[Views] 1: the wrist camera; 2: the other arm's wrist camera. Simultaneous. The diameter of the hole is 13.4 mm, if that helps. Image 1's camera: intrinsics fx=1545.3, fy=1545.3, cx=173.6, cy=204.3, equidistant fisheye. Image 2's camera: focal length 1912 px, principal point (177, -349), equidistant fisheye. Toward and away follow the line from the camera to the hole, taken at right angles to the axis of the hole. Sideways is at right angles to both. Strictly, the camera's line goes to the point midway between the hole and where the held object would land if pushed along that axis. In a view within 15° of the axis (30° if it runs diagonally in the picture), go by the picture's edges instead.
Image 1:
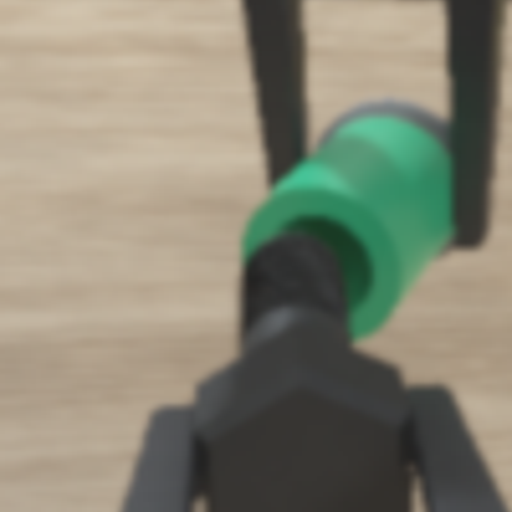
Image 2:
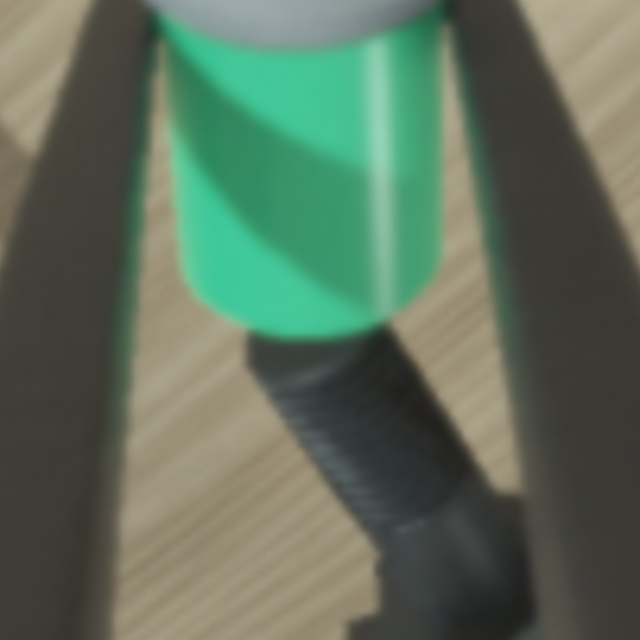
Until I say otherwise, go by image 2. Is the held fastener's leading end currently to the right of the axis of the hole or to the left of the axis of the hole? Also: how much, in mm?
1 mm left

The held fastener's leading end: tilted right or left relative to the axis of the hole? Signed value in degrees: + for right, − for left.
-23

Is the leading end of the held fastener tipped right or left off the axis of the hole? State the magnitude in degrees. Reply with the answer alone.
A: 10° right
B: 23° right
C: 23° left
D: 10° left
C

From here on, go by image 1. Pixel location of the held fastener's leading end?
(290, 279)

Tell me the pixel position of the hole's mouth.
(319, 267)

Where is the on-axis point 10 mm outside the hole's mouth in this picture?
(288, 302)

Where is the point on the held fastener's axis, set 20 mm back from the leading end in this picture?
(297, 356)

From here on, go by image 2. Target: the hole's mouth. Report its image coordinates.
(311, 246)

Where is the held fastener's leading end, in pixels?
(306, 326)

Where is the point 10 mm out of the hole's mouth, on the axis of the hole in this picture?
(315, 338)

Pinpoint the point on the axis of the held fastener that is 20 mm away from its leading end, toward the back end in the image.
(406, 476)

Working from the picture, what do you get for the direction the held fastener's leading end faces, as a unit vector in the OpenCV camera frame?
[-0.46, -0.82, -0.33]

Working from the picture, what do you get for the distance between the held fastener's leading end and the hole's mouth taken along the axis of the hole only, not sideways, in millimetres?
7

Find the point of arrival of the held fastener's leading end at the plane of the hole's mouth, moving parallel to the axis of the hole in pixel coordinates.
(303, 259)

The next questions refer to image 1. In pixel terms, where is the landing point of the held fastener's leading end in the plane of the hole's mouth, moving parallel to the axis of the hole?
(313, 255)

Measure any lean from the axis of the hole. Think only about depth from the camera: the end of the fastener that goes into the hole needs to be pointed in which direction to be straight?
Toward the camera

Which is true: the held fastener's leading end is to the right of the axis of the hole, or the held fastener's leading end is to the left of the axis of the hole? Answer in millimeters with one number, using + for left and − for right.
2

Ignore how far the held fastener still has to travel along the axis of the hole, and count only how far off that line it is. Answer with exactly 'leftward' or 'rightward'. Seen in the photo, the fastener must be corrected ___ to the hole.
rightward
